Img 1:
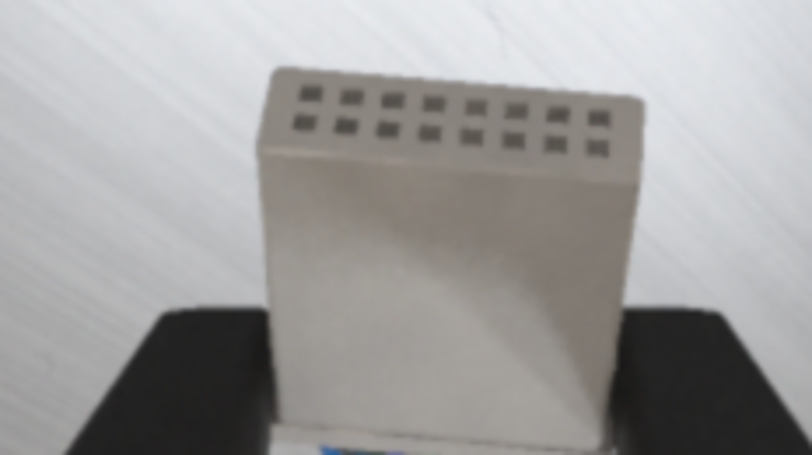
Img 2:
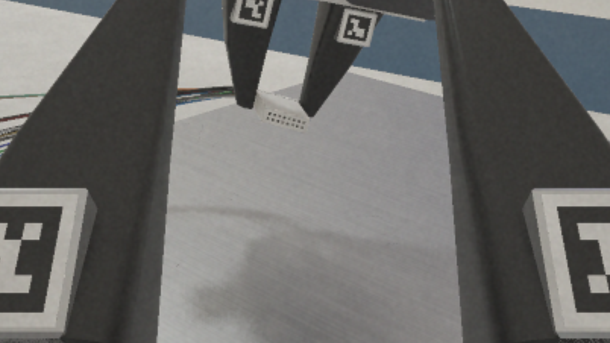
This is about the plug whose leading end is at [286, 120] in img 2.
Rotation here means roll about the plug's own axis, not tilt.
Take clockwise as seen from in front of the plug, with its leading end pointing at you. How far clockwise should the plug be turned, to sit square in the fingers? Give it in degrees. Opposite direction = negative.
-6

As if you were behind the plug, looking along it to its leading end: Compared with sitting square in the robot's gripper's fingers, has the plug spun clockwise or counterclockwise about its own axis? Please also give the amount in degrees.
6° counterclockwise

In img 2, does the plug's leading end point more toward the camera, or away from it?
Toward

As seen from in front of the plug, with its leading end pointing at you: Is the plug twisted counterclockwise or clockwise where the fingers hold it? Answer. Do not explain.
Clockwise

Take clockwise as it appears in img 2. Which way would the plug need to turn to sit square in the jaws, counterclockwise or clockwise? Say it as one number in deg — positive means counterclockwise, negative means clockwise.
6
